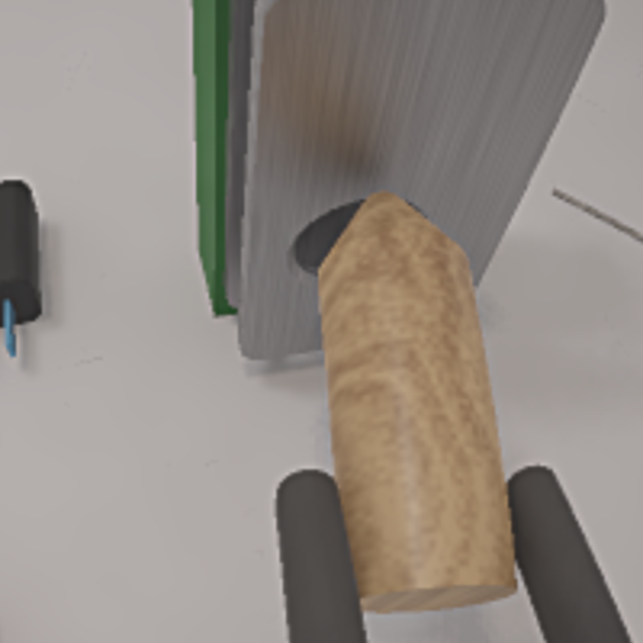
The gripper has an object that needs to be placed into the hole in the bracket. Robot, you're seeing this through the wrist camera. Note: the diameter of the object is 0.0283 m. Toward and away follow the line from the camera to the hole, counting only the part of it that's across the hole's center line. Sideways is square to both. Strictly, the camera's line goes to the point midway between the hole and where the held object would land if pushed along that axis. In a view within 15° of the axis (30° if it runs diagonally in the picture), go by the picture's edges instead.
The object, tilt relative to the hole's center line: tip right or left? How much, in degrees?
right, 11°
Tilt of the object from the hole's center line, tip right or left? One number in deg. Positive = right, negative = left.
11
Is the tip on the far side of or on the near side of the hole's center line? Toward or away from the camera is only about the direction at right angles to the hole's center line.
near side
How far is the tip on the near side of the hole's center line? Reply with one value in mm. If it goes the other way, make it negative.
17.9
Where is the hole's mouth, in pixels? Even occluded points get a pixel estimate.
[359, 246]
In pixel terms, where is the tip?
[382, 202]
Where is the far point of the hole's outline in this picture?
[372, 278]
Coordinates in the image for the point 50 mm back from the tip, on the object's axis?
[415, 442]
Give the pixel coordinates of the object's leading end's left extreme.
[365, 205]
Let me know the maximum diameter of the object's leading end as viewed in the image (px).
34 px
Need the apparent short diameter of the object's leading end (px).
21 px
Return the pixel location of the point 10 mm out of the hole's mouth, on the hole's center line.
[372, 283]
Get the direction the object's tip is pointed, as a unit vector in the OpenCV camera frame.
[-0.02, -0.94, 0.33]
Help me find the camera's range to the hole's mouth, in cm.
17.0 cm
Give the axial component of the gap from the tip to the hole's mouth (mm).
3.9 mm
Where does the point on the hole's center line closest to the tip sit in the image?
[364, 260]
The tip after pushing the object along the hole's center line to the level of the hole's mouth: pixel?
[376, 187]
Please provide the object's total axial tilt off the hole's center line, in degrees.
11°
